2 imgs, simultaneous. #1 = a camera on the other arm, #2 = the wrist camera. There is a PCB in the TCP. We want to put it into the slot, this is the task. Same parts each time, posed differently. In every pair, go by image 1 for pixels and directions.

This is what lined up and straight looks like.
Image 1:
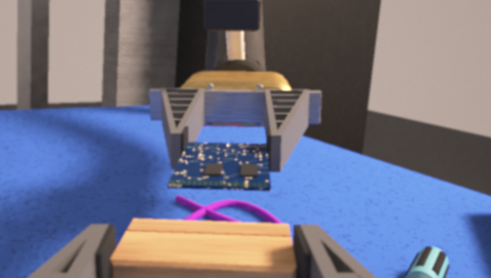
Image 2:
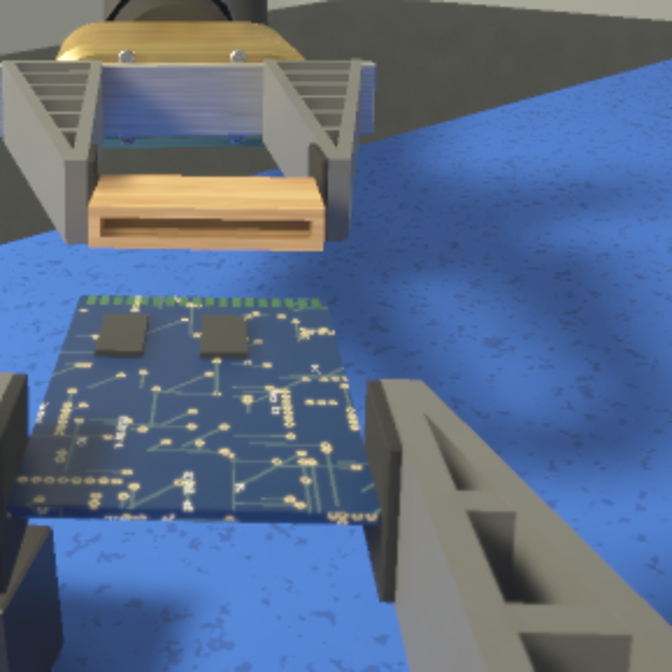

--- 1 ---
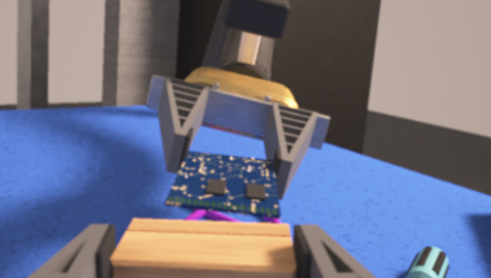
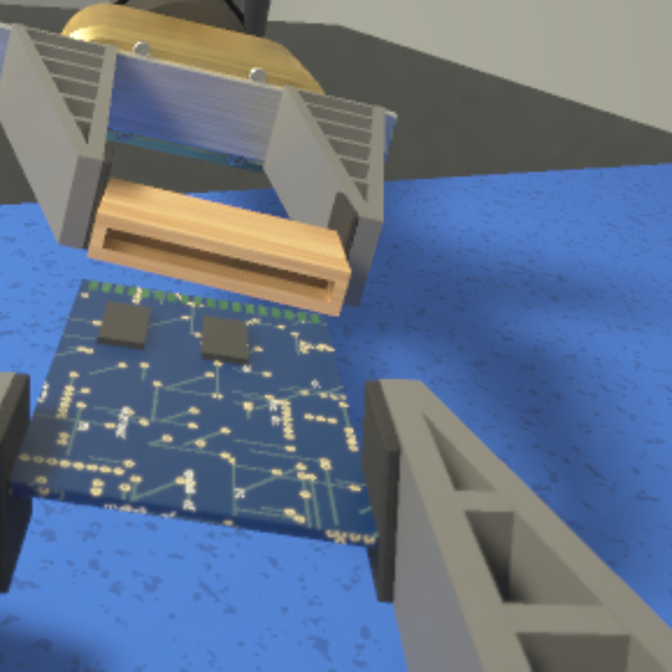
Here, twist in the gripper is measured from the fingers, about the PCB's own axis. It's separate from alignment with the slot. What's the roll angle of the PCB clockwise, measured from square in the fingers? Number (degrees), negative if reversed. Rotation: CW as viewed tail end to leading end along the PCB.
+8
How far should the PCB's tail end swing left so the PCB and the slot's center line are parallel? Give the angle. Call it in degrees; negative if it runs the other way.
0
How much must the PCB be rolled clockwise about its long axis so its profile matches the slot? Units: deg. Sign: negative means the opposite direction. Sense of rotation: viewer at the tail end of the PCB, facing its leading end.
+5
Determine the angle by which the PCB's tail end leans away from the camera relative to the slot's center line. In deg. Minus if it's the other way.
0
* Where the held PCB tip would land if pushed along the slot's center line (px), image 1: x=218, y=235
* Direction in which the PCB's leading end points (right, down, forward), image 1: [-0.08, 0.18, -0.98]
